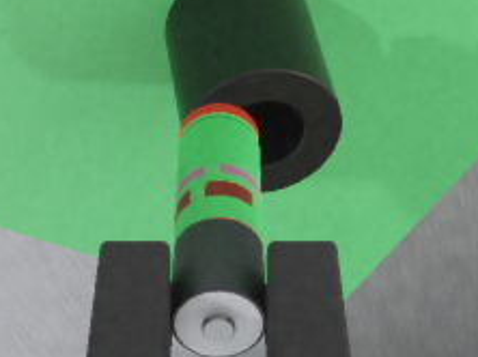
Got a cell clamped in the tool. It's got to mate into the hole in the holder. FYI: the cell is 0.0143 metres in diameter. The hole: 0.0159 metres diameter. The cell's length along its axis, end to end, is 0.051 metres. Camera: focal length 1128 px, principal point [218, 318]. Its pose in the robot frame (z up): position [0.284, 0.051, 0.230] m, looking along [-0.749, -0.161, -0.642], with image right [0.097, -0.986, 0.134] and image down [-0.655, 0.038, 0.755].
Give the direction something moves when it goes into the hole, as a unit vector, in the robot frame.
[0.00, 0.00, -1.00]
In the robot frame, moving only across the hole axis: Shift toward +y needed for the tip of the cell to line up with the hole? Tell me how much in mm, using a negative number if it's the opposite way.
-10.7
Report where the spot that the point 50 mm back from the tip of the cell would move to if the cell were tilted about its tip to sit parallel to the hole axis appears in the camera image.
[262, 352]
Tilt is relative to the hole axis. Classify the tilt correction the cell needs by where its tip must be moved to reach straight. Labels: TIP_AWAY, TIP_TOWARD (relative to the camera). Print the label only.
TIP_TOWARD
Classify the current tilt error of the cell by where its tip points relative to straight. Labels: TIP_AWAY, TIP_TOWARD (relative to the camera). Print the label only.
TIP_AWAY
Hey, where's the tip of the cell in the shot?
[218, 136]
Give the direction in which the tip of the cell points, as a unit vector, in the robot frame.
[-0.12, -0.14, -0.98]
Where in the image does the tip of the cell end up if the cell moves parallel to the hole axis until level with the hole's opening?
[212, 105]
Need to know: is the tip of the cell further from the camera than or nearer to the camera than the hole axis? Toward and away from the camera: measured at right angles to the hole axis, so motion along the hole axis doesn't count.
Nearer
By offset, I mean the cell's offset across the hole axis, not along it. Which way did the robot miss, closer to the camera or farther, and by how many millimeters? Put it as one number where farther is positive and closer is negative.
-10.2 mm
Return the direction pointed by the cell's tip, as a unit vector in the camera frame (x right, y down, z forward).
[0.00, -0.67, 0.74]
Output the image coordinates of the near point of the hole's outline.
[257, 104]
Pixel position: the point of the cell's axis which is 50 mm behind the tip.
[218, 325]
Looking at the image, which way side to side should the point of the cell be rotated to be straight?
Left
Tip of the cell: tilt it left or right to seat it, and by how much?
Left by 6.1°
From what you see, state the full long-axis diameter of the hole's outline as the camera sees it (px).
83 px
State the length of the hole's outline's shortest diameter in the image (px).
62 px
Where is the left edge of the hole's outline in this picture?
[223, 145]
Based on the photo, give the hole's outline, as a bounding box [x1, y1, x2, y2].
[222, 102, 304, 167]
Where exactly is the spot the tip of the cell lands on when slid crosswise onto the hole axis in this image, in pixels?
[271, 167]
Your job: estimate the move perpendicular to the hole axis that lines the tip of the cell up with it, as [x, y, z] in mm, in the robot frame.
[-7.5, -10.7, 0.0]
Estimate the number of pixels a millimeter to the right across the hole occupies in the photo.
5.2
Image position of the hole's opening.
[263, 135]
